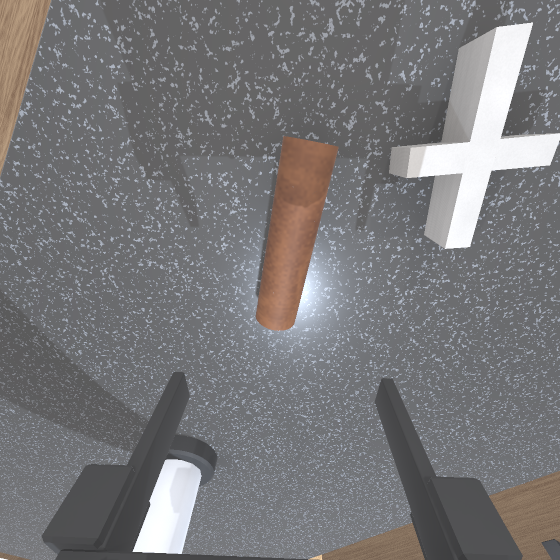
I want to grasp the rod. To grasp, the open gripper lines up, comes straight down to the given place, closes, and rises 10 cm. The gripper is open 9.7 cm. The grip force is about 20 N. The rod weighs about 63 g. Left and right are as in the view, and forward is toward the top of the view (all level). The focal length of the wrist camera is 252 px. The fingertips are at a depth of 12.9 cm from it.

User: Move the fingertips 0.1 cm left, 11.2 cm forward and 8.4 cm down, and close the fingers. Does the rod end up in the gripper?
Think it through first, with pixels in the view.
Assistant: Open fingertips: [201, 137] and [365, 139]
Their height above the table: 1.1 cm
Way in: clear.
The fingers overlap it by 2.1 cm from their tips.
Width at the pads: 3.2 cm
Once gripped, the pads press on it head-on.
Weight: about 63 g
Center of mass: [290, 244], 6.2 cm horizontally from the middle of where it's gripped
The pads can hold that.
Answer: Yes.
